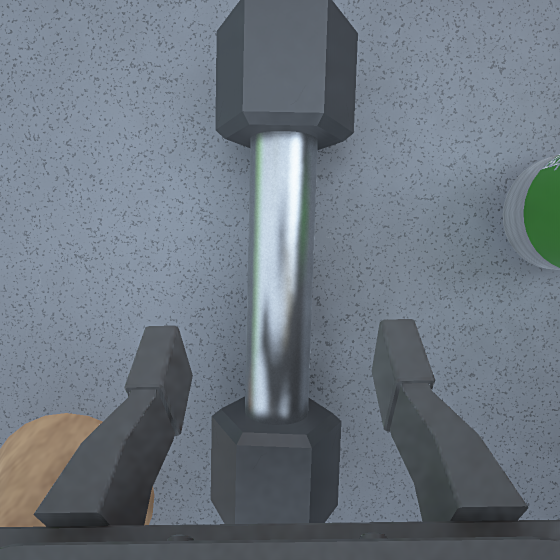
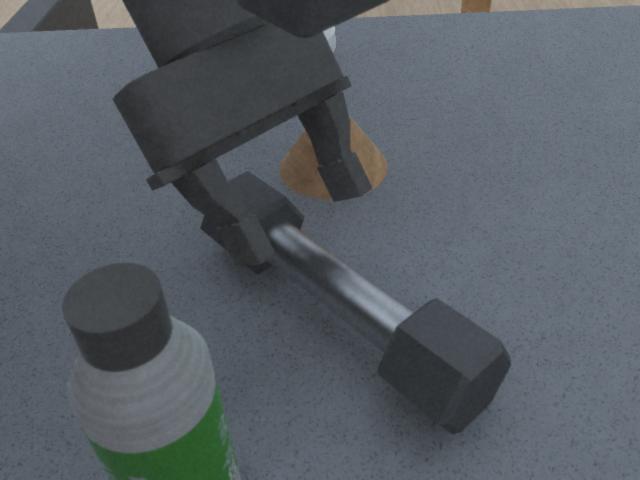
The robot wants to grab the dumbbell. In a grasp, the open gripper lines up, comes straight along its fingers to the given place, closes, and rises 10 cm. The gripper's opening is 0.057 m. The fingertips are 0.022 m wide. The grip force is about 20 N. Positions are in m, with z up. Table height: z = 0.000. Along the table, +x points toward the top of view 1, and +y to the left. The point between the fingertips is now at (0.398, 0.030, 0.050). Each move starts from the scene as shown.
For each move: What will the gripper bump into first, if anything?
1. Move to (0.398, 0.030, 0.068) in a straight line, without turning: Nothing
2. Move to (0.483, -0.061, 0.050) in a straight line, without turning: The bottle
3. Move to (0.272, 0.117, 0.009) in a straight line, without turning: The dumbbell
